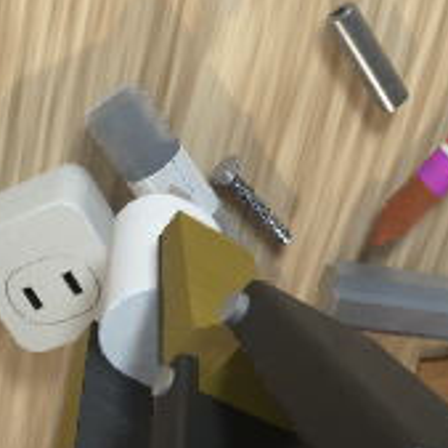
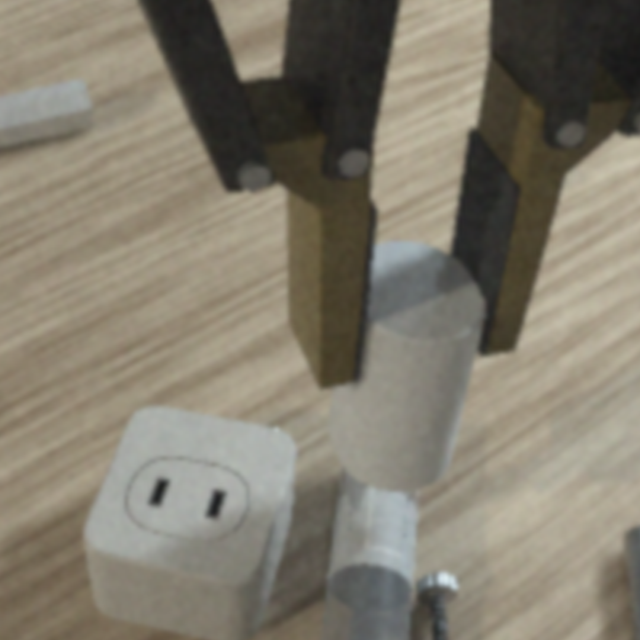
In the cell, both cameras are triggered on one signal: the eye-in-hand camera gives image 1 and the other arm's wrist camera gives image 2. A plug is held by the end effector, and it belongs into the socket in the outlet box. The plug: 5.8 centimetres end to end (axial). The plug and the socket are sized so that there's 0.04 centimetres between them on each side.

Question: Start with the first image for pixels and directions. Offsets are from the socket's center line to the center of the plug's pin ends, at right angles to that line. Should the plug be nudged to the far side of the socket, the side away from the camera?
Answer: Yes
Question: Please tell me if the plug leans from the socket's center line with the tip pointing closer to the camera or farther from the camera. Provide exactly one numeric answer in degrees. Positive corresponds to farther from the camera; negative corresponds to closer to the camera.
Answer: 1
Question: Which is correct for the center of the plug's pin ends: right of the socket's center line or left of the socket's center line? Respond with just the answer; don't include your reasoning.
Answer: right
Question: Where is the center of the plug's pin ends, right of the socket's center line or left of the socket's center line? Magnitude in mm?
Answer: right, 27.9 mm
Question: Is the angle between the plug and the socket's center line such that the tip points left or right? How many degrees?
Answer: 0°
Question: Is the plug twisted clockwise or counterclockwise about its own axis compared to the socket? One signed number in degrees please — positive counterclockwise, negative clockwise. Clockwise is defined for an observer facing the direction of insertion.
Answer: 30
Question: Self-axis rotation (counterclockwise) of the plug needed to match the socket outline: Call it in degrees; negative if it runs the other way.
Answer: -30
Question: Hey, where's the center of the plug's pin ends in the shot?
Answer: (165, 209)
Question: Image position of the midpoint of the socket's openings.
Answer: (52, 291)
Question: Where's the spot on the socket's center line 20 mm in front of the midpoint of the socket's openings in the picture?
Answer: (43, 333)
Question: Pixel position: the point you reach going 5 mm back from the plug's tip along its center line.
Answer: (166, 218)
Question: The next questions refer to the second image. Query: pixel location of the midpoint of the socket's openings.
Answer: (187, 498)
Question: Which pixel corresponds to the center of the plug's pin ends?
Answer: (379, 494)
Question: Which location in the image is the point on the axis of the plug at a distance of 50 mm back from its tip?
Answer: (409, 321)
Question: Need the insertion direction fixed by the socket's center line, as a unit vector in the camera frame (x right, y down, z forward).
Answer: [0.07, 0.57, 0.82]
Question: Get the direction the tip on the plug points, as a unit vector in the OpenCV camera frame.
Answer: [0.06, 0.59, 0.81]
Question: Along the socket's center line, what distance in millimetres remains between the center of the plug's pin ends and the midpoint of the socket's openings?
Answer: 1.4 mm
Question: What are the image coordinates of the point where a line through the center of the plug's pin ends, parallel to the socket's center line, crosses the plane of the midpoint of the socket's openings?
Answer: (378, 498)
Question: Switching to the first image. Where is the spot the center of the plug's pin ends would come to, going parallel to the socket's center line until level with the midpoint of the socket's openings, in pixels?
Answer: (165, 207)
